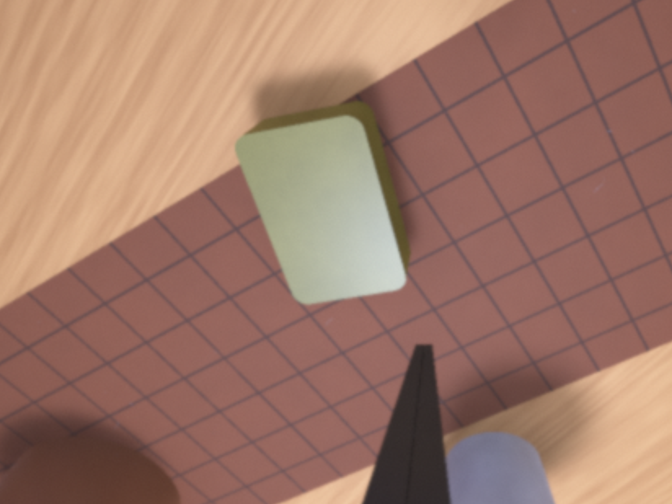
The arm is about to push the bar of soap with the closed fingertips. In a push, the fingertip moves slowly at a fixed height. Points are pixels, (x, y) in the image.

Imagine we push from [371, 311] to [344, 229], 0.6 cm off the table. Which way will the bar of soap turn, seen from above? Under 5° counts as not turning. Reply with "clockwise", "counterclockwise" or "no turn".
no turn
